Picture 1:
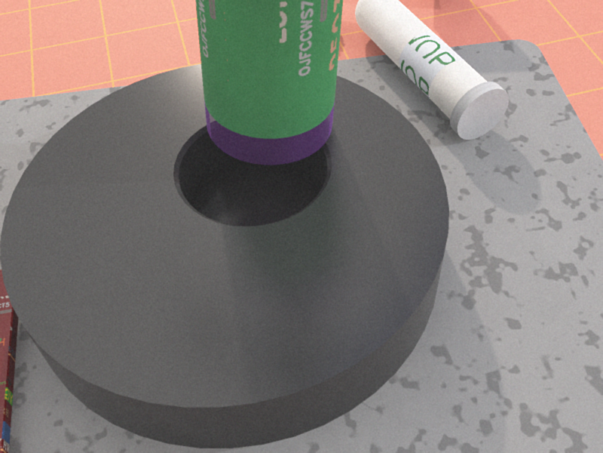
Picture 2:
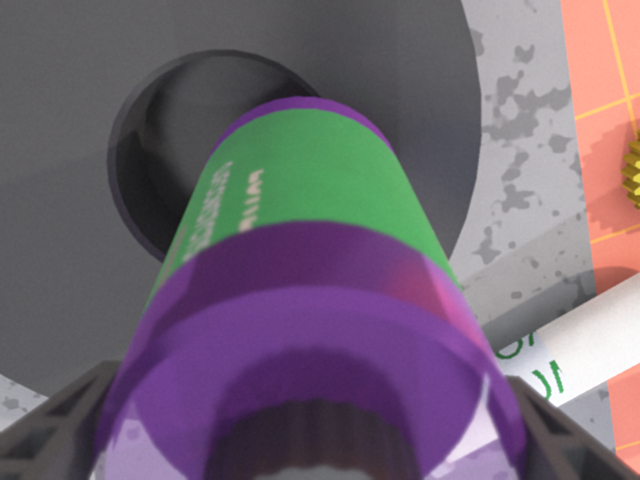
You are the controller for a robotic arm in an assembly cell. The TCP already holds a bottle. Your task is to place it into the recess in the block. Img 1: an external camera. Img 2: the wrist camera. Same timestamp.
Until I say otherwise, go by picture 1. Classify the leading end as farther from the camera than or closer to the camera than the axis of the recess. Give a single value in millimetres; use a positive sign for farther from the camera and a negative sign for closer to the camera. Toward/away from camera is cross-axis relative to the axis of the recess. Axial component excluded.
20.7
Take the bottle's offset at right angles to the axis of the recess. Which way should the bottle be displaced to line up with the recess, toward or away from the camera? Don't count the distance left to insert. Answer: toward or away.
toward
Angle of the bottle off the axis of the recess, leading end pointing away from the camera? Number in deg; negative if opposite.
-1
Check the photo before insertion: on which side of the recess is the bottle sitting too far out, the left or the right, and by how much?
The right, 10.0 mm
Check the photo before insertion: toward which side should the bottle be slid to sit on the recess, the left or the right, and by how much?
The left, 10.0 mm
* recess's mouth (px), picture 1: (252, 164)
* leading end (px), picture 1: (269, 124)
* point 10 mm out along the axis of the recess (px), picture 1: (250, 149)
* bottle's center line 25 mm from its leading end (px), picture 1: (269, 80)
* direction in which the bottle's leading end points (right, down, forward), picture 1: [-0.03, 0.65, 0.76]
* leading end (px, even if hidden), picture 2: (302, 194)
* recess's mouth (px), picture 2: (227, 174)
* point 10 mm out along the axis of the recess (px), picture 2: (222, 183)
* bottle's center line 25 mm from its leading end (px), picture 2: (303, 227)
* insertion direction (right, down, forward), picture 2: [0.01, -0.34, 0.94]
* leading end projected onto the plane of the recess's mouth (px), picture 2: (303, 190)
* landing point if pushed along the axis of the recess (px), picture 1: (270, 131)
